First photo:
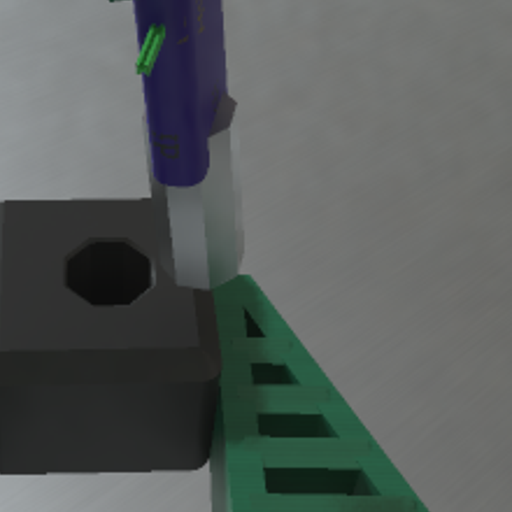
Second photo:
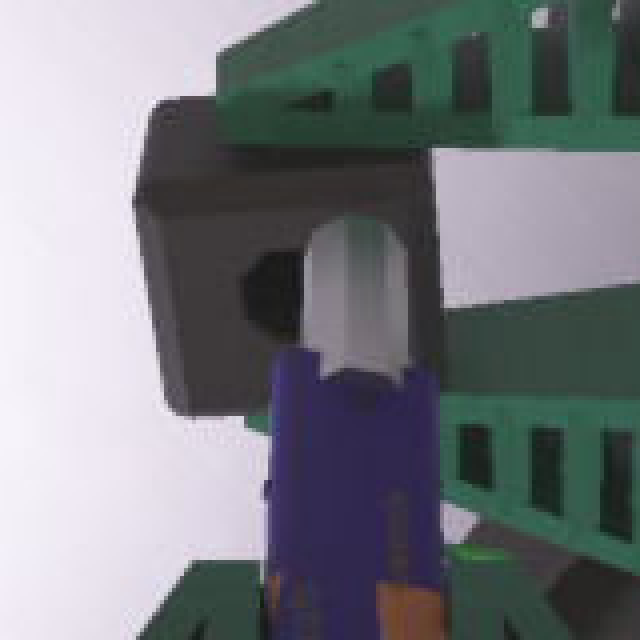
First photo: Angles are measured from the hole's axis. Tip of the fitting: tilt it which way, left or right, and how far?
7° to the left

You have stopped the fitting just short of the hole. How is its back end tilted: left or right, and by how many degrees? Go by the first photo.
Left, 7°

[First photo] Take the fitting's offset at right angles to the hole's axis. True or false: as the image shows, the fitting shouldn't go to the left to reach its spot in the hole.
False

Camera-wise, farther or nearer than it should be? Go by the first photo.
Nearer

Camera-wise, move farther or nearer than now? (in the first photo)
Farther
